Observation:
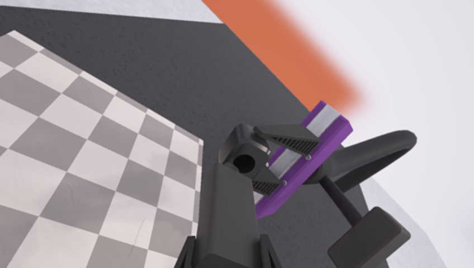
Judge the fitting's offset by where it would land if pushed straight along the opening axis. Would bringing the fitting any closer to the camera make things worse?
Yes
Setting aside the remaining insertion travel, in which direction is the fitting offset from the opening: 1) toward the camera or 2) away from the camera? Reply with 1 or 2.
1
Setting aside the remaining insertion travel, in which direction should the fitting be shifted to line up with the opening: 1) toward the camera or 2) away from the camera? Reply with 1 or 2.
2
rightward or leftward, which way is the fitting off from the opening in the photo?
leftward
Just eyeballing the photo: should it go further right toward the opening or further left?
It should go further right.
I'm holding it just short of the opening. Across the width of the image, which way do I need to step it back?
To the right.
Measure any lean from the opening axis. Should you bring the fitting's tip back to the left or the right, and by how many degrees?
The left, 2°
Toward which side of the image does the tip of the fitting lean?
Right
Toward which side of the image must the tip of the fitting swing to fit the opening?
Left
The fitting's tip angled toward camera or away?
toward
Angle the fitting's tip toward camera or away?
away
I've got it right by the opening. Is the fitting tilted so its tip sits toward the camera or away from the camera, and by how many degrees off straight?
Tip toward the camera, 2°
